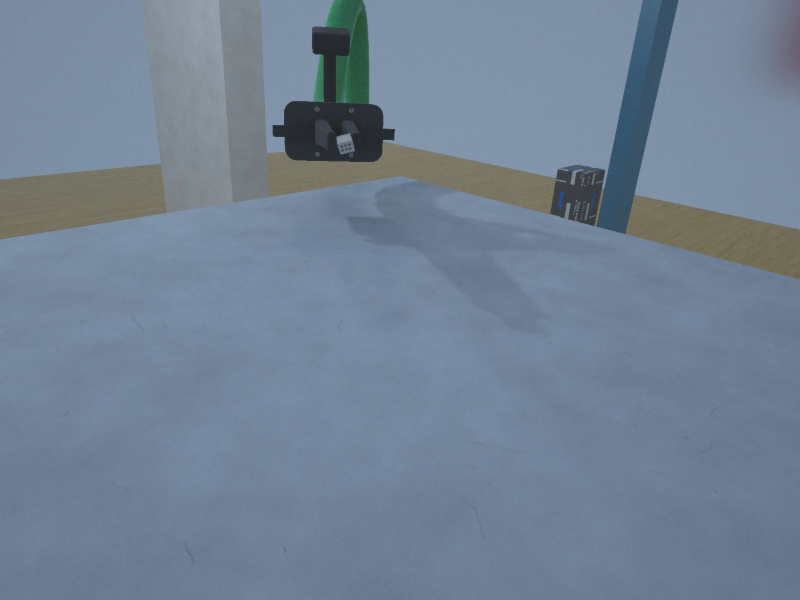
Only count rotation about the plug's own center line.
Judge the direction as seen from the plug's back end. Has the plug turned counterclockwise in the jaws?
no
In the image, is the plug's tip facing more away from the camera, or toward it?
toward
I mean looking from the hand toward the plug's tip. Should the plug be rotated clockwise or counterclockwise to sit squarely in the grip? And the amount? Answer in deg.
counterclockwise, 15 degrees
